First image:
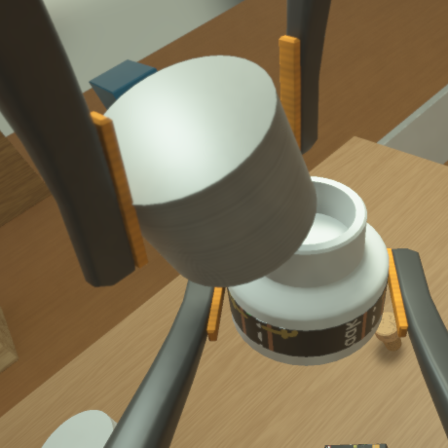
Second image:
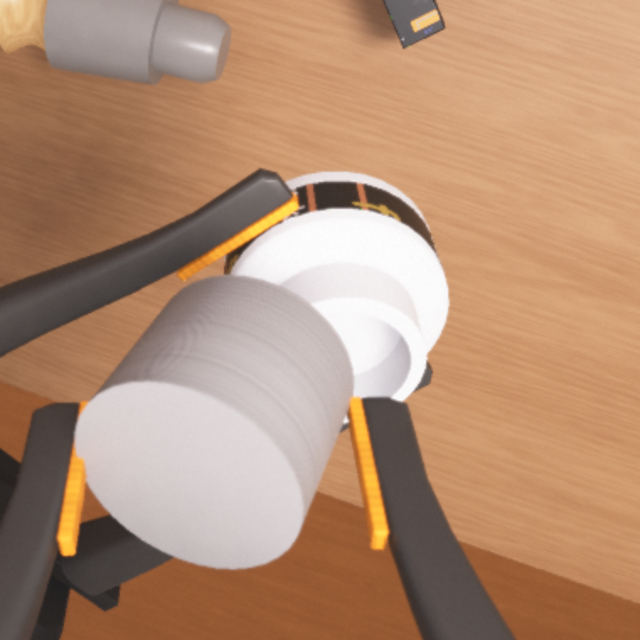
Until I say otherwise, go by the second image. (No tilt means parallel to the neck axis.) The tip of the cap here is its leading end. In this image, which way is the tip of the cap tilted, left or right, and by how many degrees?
Right, 20 degrees
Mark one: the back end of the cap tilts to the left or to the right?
left
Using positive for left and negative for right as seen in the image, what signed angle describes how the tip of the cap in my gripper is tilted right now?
-20°
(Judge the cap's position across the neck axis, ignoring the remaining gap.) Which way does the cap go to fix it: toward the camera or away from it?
Away from the camera, 8.2 mm.
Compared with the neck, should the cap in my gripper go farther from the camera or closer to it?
It should go farther from the camera.
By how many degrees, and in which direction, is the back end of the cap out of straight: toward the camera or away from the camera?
5°, toward the camera
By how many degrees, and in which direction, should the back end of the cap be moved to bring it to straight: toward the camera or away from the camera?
5°, away from the camera
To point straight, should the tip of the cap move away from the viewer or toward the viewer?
toward
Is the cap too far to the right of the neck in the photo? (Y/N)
N
